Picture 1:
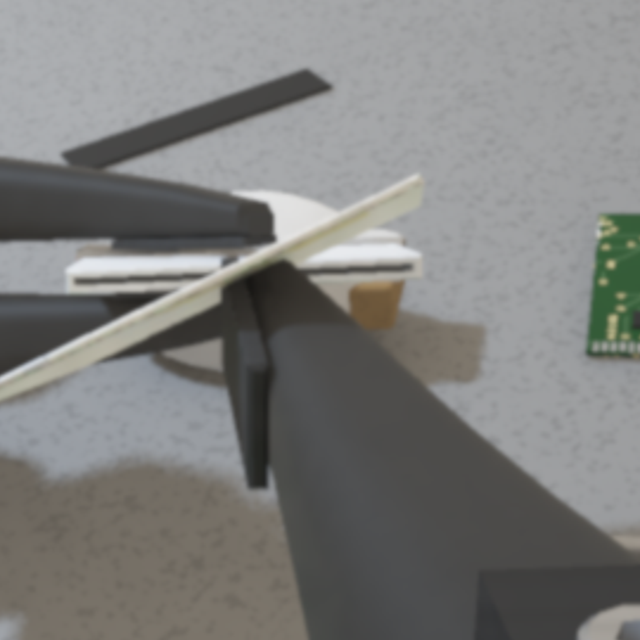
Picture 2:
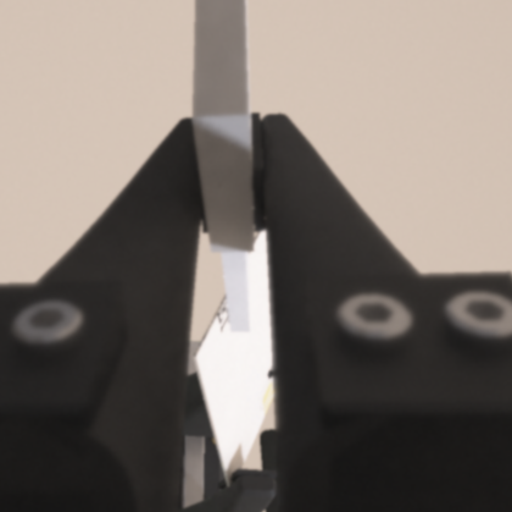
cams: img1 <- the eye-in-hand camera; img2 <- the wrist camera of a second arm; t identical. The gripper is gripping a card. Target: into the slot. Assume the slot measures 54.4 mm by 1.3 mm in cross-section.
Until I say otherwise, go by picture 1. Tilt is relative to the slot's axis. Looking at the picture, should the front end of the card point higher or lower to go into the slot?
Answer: higher
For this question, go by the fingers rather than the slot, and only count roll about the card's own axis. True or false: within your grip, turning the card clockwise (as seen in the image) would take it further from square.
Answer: False
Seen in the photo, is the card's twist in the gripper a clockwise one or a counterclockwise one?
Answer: It's a counterclockwise twist.
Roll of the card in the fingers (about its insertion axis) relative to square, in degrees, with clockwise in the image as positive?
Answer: -23.0°
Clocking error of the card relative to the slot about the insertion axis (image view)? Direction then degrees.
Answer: CCW 23.9 deg
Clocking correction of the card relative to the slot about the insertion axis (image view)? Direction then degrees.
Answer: CW 23.9 deg
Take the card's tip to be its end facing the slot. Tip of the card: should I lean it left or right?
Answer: Left.
